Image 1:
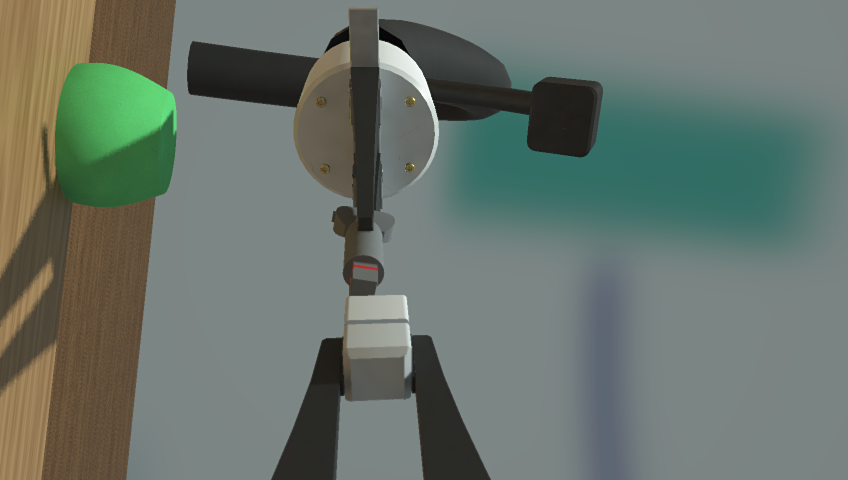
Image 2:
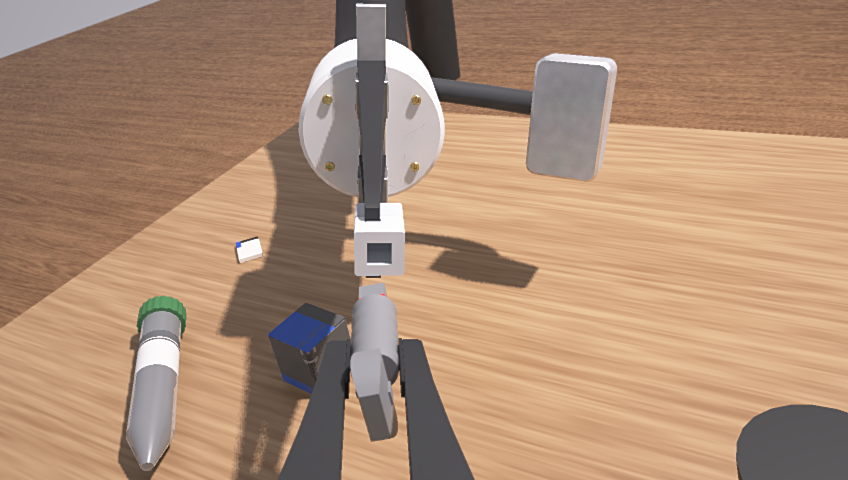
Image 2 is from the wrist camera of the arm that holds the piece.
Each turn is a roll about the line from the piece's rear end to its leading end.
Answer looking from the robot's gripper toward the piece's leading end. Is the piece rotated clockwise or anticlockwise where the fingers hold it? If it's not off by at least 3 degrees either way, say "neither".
anticlockwise

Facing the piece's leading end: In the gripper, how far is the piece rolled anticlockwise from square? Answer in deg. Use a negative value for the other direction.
-12

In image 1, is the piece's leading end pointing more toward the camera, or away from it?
toward

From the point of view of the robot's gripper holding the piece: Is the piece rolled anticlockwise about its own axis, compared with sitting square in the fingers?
yes
